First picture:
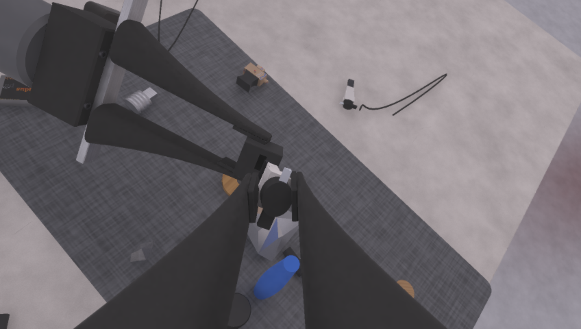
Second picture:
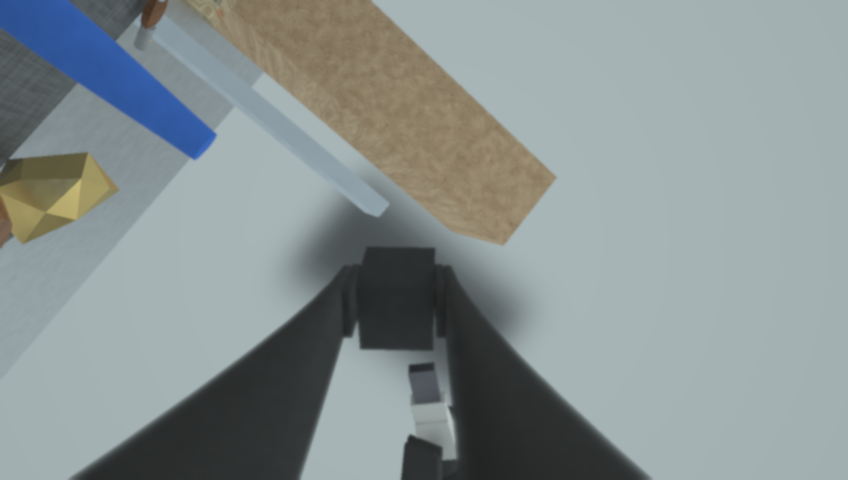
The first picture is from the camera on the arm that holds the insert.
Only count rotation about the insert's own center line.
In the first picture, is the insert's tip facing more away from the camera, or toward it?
away

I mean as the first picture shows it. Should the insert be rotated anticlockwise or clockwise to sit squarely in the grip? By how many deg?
anticlockwise, 25°

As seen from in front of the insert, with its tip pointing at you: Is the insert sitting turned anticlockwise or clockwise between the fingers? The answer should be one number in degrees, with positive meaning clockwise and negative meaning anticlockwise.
-25

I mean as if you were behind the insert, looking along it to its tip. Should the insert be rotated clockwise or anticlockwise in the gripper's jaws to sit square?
anticlockwise
